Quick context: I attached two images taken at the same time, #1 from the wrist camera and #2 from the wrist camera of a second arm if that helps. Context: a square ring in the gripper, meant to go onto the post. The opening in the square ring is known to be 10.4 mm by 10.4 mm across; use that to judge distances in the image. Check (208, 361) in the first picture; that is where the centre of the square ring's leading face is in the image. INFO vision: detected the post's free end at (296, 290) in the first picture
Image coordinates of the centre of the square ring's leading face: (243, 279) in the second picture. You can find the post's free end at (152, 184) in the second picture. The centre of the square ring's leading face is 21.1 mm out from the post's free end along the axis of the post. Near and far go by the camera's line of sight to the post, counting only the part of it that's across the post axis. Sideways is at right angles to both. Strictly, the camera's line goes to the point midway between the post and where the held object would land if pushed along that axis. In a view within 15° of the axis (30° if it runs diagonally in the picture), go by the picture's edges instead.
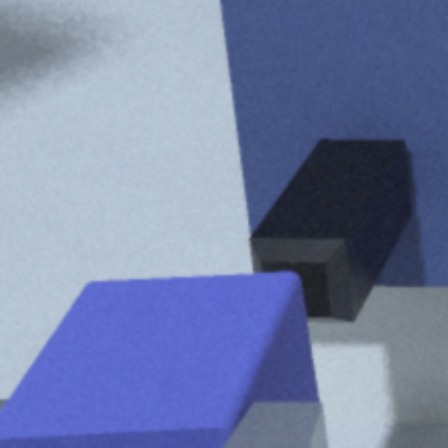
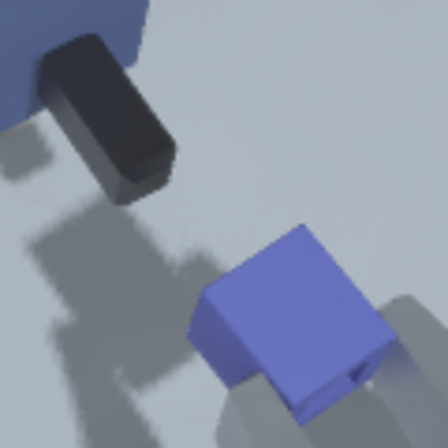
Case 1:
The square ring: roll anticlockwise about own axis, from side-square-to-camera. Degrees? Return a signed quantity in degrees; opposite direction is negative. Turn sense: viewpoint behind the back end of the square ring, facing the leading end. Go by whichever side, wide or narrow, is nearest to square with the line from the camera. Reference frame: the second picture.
-21
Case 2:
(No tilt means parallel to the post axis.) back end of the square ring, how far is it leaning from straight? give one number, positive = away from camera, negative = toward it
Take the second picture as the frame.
+4°
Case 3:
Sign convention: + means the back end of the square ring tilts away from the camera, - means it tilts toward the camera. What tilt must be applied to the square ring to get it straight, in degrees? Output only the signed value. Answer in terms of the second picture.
-4
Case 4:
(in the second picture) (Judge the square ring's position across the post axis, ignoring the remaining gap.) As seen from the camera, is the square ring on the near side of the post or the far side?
near
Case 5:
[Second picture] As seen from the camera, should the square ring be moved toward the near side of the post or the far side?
far
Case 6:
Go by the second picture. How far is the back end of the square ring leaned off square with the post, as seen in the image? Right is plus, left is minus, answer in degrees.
3°
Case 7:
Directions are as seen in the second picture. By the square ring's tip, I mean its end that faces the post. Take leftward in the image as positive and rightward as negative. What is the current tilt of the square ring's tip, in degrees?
3°
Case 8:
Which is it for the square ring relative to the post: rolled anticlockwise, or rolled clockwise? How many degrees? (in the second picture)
1° anticlockwise
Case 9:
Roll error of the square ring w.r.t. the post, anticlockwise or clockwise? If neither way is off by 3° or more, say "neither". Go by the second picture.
neither
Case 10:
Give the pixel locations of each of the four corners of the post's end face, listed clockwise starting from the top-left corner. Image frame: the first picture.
(260, 261), (325, 262), (331, 318), (267, 317)
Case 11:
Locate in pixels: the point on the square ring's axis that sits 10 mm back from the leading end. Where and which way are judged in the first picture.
(169, 440)
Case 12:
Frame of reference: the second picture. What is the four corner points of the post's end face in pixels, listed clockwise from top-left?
(135, 184), (173, 164), (168, 185), (130, 204)
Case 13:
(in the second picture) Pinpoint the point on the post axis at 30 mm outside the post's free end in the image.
(269, 350)
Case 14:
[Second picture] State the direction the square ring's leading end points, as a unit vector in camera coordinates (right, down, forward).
[-0.56, -0.73, 0.39]
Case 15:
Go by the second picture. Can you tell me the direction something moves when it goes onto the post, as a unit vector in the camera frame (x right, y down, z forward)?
[-0.49, -0.75, 0.44]
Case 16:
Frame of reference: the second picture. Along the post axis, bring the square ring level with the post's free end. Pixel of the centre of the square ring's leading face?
(159, 162)
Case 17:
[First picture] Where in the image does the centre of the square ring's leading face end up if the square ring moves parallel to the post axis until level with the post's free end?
(294, 233)
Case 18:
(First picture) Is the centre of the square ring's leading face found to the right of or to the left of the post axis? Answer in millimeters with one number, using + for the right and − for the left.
-3.2
